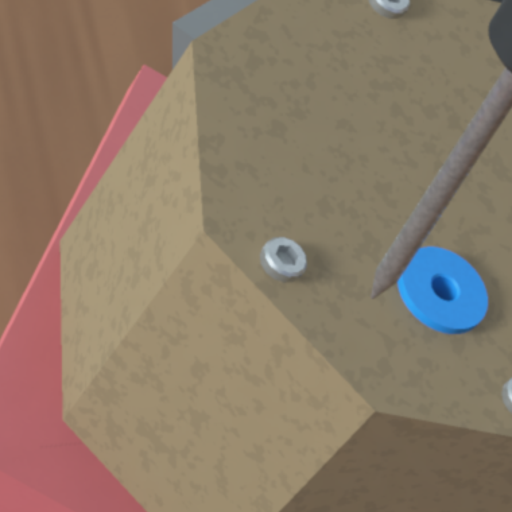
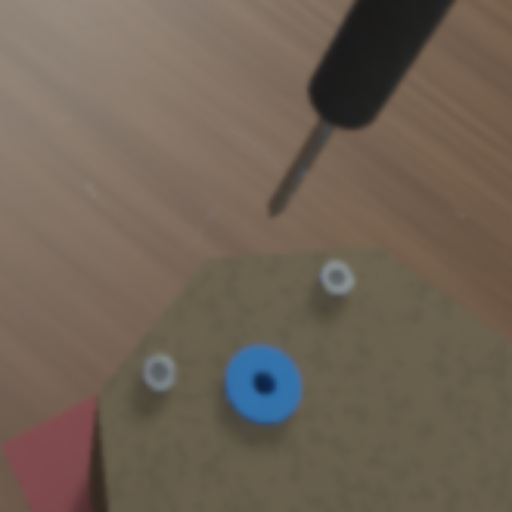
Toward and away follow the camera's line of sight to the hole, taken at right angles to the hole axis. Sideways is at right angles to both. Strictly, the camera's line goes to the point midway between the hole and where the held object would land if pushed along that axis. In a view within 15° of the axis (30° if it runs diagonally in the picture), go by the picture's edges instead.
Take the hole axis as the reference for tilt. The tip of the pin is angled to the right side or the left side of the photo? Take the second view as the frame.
It is angled to the left side.

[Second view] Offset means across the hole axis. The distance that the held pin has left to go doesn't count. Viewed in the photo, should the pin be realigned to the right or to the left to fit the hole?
Right

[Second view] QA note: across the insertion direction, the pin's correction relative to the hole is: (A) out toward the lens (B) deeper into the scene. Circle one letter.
A

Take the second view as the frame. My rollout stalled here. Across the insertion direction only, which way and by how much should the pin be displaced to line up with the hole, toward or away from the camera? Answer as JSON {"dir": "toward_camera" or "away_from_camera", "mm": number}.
{"dir": "toward_camera", "mm": 20.3}
